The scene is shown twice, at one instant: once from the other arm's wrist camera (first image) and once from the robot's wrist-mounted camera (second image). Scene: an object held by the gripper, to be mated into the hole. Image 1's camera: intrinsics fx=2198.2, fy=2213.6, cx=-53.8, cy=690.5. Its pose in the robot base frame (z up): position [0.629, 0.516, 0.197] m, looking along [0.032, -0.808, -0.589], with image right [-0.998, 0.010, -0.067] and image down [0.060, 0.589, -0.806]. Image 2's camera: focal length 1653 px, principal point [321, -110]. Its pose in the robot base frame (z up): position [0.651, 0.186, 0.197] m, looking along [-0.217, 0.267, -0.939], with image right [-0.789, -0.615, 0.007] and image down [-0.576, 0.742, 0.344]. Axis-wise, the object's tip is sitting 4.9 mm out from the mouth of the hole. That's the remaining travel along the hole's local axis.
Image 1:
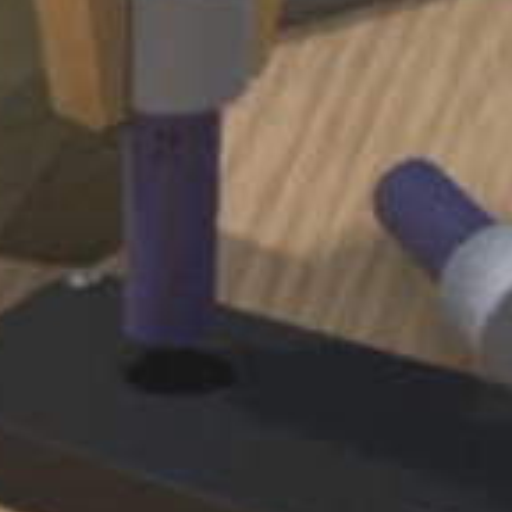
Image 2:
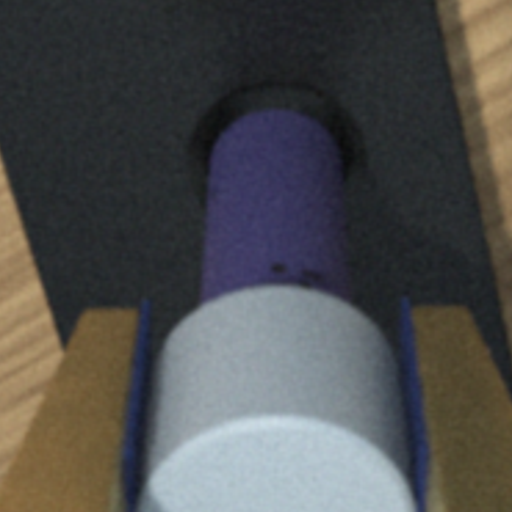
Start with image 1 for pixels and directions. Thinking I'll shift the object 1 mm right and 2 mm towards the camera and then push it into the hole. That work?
Yes. It's already straight, so go ahead.
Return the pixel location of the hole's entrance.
[181, 364]
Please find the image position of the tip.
[170, 325]
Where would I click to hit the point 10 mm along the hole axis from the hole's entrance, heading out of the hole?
[181, 296]
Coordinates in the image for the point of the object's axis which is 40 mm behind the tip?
[174, 30]
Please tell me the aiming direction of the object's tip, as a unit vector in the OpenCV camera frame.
[0.05, 0.81, 0.59]
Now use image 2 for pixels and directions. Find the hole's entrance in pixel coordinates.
[277, 161]
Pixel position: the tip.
[276, 167]
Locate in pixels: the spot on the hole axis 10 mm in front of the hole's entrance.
[275, 216]
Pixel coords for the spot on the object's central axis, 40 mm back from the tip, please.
[276, 453]
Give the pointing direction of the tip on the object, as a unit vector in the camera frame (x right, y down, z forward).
[-0.03, -0.35, 0.94]
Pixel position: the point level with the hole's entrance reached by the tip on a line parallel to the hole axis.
[277, 142]
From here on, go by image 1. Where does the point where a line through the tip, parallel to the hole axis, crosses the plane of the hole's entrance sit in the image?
[170, 358]
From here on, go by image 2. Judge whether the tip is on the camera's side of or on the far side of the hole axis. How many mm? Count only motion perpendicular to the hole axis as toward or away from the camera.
camera's side, 2 mm
